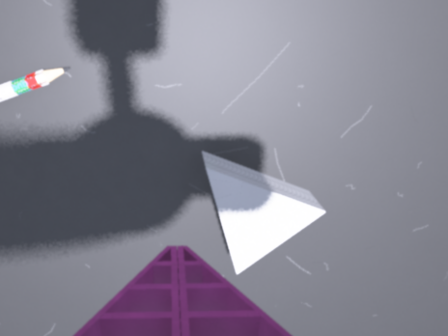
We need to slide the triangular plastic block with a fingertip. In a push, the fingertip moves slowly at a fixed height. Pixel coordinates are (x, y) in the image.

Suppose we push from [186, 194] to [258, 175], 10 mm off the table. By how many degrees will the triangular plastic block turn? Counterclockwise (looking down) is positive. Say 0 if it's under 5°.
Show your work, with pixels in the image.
In the image, it goes mostly right.
The center of mass is at [251, 208].
The push's line passes above the center of mass.
Pushing right, above the center of mass, turns it clockwise.
Answer: -55
